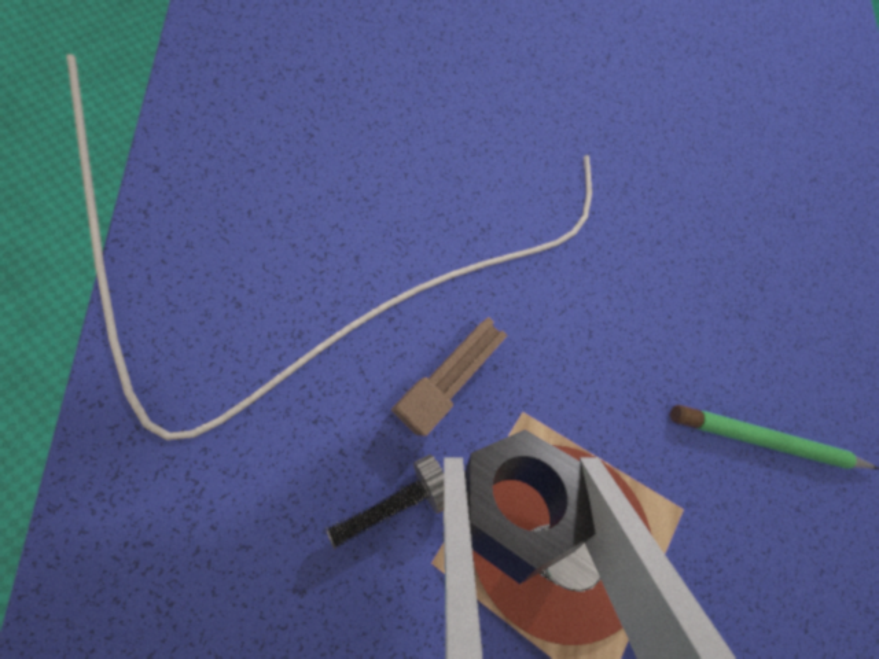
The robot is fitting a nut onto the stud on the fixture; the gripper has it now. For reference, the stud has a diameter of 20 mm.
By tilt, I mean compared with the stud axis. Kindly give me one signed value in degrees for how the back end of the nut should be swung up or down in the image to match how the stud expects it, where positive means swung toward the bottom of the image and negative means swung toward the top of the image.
+16°
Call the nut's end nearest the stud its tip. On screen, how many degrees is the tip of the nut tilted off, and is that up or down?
16°, down
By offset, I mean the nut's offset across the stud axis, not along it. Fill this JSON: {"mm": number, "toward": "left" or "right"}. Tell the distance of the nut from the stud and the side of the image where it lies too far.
{"mm": 18.4, "toward": "left"}
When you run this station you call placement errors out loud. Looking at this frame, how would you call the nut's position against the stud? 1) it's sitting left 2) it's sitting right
1
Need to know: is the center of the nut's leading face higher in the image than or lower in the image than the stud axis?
higher
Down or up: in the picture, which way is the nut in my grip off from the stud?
up
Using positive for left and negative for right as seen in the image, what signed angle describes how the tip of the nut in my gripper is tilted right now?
10°
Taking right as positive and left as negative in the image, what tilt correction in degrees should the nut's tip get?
10°
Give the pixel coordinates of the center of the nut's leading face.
(515, 513)
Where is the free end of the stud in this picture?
(574, 555)
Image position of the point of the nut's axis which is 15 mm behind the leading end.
(528, 494)
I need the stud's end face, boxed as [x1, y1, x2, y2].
[544, 524, 604, 589]
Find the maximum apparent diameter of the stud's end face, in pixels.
67 px
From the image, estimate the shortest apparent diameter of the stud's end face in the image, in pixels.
57 px
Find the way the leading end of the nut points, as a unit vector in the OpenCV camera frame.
[-0.10, 0.67, 0.74]
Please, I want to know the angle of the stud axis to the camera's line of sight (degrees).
11 degrees
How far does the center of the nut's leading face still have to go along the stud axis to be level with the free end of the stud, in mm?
Hard to tell when looking along the axis: roughly 10 to 27 mm. A look from the side would help.
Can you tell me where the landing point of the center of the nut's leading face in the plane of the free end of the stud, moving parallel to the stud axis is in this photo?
(511, 516)
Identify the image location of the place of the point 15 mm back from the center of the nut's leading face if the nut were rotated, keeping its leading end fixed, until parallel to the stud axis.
(520, 510)
